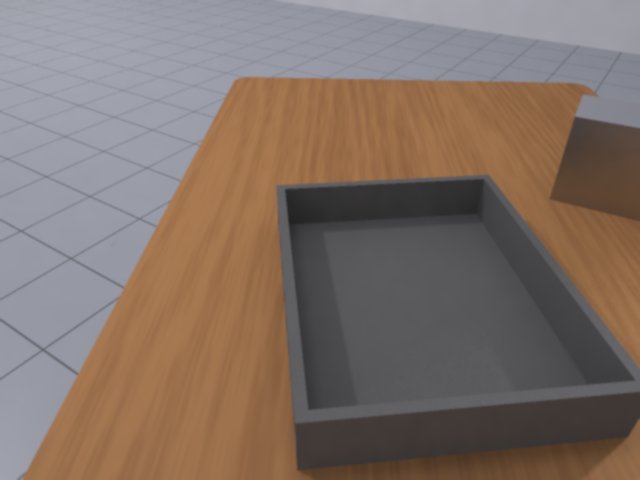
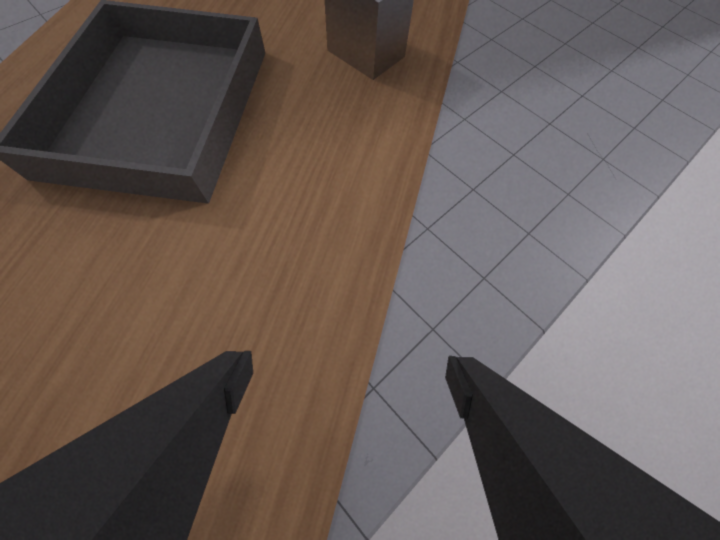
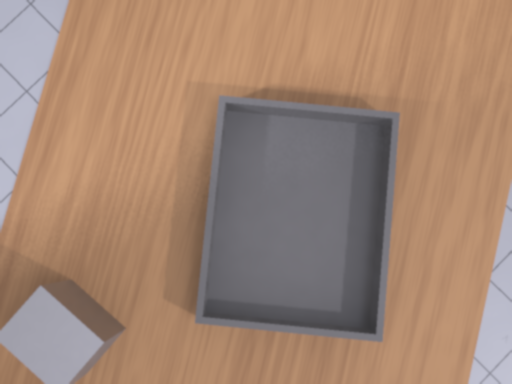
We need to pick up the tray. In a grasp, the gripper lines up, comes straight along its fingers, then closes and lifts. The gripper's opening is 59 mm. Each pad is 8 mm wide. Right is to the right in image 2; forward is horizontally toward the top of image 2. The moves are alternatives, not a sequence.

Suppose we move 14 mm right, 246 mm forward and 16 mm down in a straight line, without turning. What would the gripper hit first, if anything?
The solid steel block

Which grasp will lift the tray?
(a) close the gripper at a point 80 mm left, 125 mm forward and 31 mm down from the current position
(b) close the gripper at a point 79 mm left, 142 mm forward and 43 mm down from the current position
(b)

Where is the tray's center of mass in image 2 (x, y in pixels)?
(154, 99)

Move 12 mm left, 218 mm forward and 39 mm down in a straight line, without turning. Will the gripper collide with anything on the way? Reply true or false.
true
